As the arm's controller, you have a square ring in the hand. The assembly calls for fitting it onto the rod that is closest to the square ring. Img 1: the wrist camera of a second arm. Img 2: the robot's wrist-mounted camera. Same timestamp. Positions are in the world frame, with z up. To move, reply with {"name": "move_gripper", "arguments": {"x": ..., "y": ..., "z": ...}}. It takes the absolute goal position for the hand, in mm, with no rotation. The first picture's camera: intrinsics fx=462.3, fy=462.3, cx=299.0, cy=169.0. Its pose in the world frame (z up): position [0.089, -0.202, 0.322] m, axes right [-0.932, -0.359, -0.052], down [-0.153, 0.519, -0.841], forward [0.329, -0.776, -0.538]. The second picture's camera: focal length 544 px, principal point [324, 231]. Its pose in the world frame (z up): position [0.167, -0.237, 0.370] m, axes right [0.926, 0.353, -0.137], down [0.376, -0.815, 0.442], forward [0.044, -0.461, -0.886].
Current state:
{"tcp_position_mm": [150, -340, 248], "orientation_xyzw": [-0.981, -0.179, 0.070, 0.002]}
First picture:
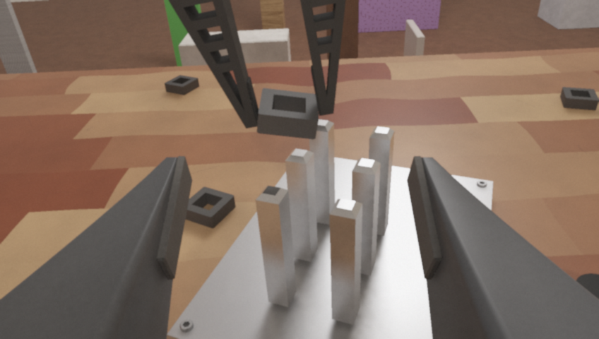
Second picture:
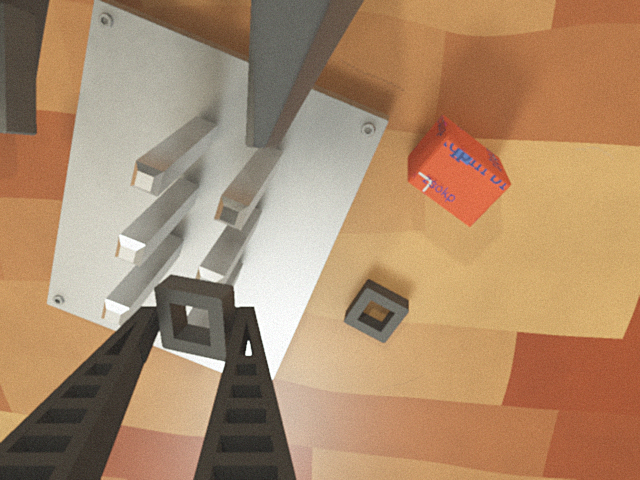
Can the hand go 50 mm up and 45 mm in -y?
{"name": "move_gripper", "arguments": {"x": 150, "y": -385, "z": 298}}
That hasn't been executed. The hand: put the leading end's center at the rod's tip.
{"name": "move_gripper", "arguments": {"x": 146, "y": -341, "z": 235}}
